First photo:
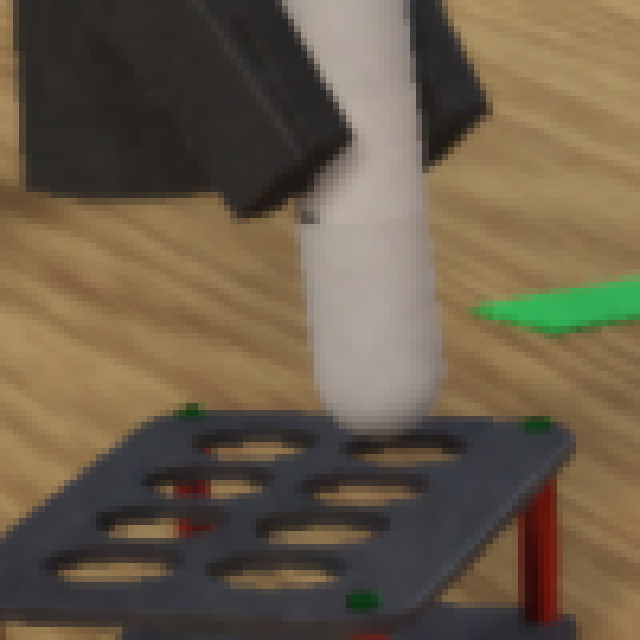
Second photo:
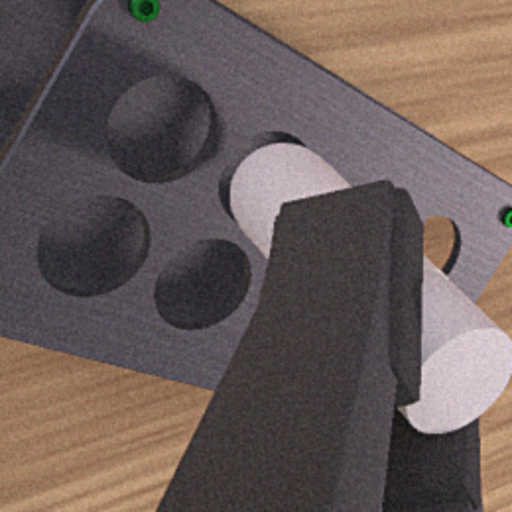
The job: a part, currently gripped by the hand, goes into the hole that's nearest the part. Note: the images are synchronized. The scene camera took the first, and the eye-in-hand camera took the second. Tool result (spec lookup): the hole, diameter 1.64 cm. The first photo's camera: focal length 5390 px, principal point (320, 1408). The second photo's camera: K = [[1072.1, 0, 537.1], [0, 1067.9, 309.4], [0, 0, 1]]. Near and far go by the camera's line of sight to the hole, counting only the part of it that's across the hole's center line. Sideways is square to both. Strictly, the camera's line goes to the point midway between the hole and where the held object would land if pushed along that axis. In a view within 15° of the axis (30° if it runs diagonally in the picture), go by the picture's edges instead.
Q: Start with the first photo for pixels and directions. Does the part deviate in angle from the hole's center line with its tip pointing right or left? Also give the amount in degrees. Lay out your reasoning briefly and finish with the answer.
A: Tip at (386, 435)
30 mm back along its center line: (359, 185)
If it were straight, that would be at (379, 185)
The difference has a component of 20.8 px left
At about 8.43 px/mm, that's 20.8 / 8.43 = 2.5 mm
Its rear end leans asin(2.5 / 30) = 5° that way, so its tip points right
=> right, 5°

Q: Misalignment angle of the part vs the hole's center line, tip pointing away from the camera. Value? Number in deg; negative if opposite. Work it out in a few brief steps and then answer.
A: If it were straight, the part would be seen about 77° from end-on
It's seen about 78° from end-on
Its rear end leans 78 - 77 = 1° away from the camera, so its tip points toward the camera
=> -1

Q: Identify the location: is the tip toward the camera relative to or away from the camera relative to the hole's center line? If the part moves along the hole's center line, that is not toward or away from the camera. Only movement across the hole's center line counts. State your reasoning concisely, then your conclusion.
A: The first photo: tip at (386, 435), hole at (364, 485)
The second photo: tip at (262, 172), hole at (267, 180)
Let g be the gap along the axis, d the offset away from the first photo's camera, and s the offset to the right in the first photo
s ≈ 2.7 mm
In the first photo it looks 5.9 mm out along the axis: 0.97 g + 0.24 d = 5.9
In the second photo it looks -1.2 mm out along the axis: 0.61 g - 0.71 d - 0.35 s = -1.2
Solving: g = 4.9 mm, d = 4.6 mm
=> away
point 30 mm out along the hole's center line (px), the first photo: (358, 235)
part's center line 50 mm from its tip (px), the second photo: (444, 363)
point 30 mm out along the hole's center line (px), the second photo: (372, 265)
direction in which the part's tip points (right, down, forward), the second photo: [-0.60, -0.54, 0.59]
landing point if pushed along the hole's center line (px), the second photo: (246, 160)
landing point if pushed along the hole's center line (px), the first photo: (387, 475)
